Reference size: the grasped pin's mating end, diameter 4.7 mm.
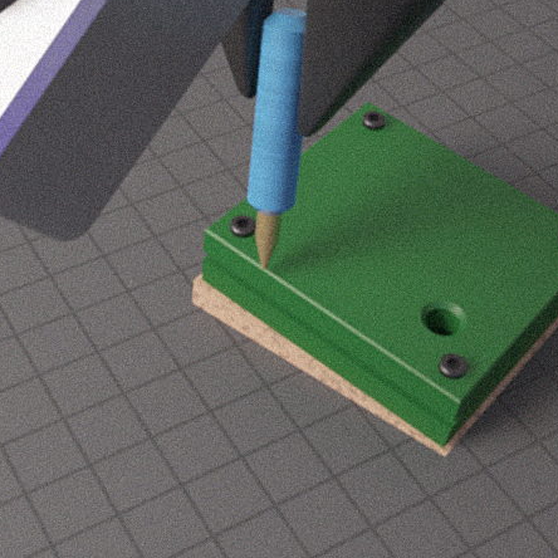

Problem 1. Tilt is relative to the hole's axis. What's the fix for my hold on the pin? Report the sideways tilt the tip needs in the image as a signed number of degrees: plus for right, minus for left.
-3°
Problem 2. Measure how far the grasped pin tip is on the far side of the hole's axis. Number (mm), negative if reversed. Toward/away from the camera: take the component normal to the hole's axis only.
1.6
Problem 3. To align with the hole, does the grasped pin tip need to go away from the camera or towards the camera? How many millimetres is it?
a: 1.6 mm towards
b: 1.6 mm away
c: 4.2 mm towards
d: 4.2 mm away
a
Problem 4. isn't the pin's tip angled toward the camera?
yes
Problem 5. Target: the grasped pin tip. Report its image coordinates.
(264, 269)
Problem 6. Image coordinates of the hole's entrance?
(443, 318)
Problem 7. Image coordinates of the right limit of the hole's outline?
(461, 322)
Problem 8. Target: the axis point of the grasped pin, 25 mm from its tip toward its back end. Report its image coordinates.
(276, 150)
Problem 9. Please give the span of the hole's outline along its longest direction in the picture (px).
36
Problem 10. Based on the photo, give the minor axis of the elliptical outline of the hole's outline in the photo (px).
27
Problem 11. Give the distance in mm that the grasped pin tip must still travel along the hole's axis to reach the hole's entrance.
1.2 mm
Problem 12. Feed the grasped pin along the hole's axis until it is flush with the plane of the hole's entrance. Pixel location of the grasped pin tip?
(263, 273)
